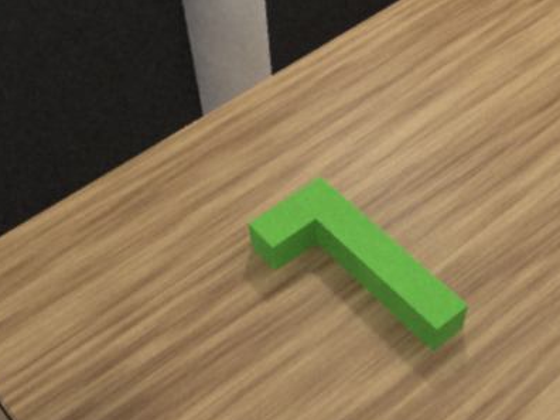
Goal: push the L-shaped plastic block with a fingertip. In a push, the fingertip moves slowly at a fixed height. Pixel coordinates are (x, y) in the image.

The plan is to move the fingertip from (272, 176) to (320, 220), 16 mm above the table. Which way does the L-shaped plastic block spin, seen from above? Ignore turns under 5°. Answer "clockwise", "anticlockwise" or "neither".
neither
